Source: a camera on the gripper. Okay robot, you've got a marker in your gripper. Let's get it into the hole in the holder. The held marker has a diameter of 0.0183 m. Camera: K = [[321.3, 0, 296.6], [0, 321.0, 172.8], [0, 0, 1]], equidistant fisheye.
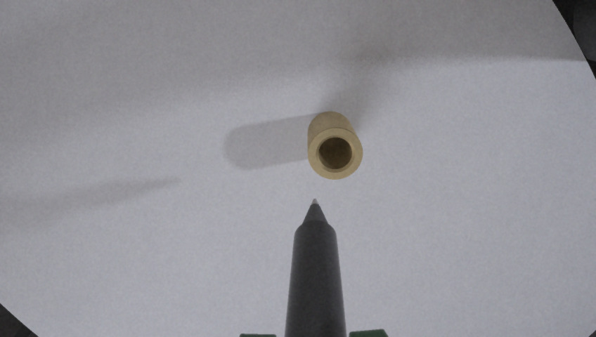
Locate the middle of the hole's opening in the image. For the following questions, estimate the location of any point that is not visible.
(335, 154)
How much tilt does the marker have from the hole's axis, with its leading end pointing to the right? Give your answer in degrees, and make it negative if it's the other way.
+0.7
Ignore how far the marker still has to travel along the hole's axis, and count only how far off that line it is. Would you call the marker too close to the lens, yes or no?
No
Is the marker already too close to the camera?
No
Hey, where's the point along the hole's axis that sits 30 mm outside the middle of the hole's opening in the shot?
(340, 174)
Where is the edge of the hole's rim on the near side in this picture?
(333, 138)
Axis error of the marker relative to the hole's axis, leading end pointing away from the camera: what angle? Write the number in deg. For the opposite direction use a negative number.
+0.3
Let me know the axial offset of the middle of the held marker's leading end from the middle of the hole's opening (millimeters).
26.9
